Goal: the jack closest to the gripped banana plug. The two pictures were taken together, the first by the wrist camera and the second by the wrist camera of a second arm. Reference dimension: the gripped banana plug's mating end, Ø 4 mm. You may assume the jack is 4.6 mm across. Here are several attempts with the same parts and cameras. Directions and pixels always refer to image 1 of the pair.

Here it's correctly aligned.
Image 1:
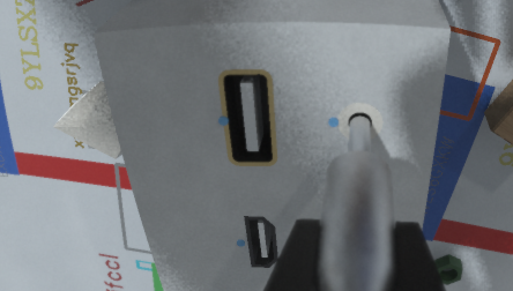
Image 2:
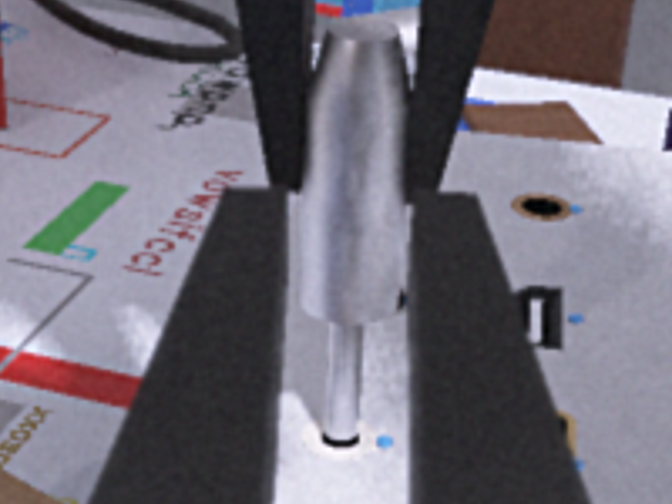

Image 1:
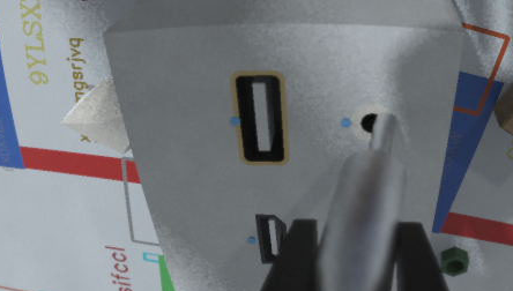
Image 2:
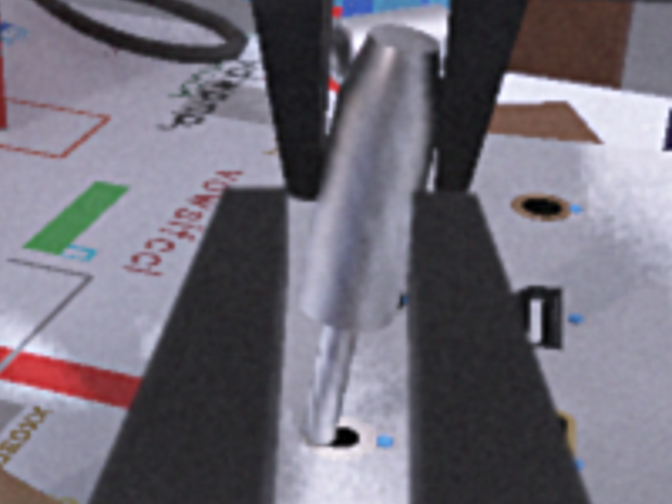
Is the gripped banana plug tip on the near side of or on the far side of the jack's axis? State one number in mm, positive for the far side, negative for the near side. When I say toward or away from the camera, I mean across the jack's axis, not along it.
-1.2

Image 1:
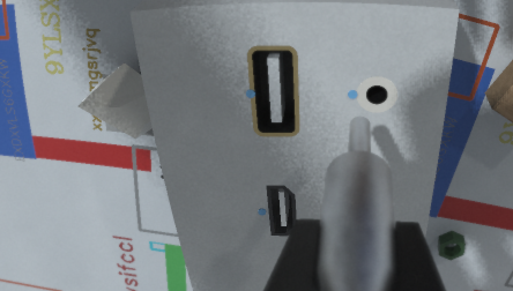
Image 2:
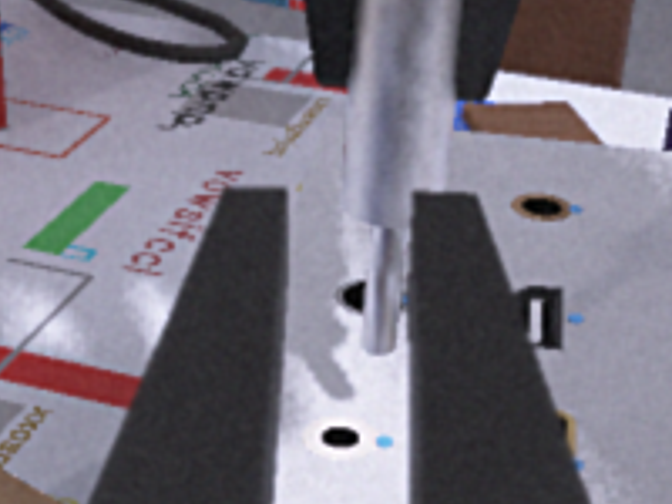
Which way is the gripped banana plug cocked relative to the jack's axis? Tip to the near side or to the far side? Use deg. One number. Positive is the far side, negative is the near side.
0

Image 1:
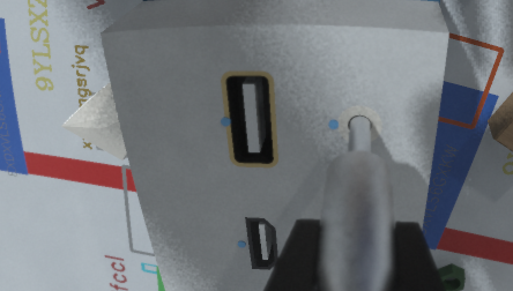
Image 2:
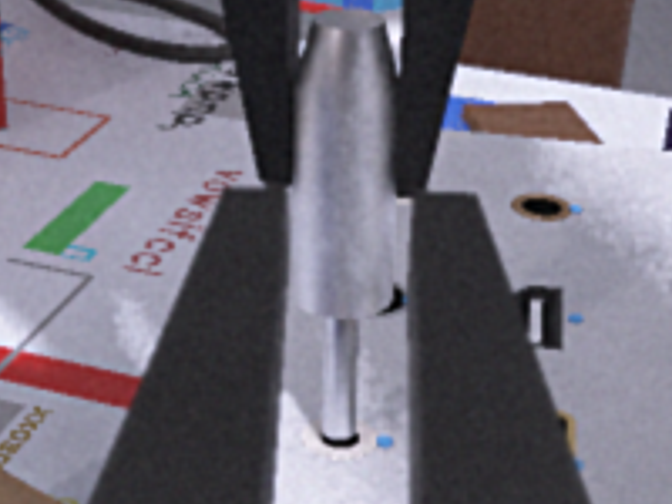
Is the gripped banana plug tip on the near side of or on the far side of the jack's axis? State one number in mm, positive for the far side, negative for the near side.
-1.1
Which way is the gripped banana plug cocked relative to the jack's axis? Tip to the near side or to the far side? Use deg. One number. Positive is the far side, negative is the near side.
-1
